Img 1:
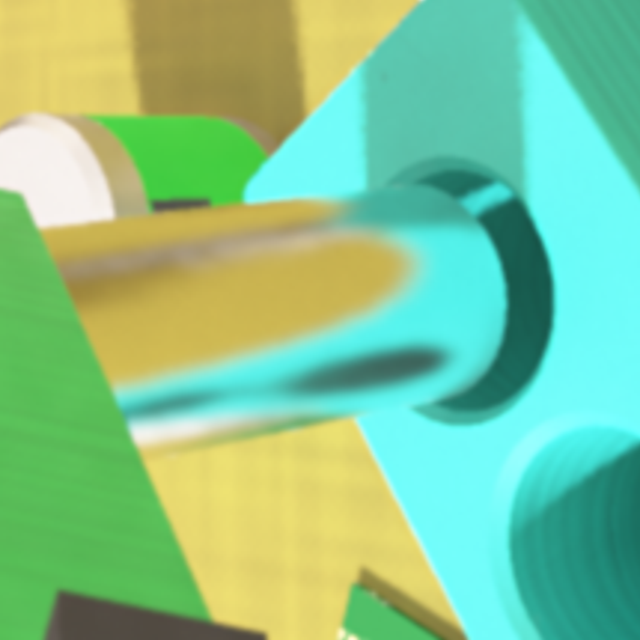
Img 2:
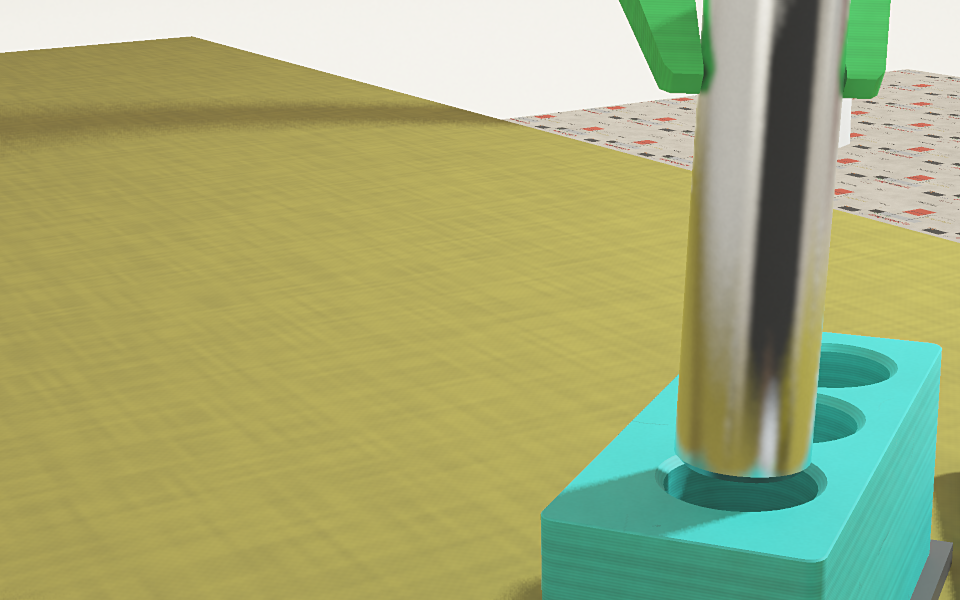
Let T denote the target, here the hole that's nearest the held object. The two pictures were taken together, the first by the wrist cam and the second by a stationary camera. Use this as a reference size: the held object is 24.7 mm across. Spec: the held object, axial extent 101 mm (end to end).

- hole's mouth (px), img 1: (449, 290)
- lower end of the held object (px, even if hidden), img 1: (428, 289)
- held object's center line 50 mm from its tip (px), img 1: (105, 342)
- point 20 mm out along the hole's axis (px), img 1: (329, 296)
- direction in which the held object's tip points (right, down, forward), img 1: [0.77, 0.00, 0.63]
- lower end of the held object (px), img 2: (741, 462)
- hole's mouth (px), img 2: (740, 477)
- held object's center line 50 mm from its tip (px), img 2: (762, 192)
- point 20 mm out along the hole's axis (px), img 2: (742, 373)
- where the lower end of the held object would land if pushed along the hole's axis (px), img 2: (741, 478)
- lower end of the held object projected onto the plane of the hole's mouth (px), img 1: (446, 288)
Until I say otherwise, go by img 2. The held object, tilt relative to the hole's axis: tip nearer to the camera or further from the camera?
nearer
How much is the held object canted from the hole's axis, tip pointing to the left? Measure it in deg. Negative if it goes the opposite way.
3
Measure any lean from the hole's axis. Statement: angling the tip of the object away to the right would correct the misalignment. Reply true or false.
true
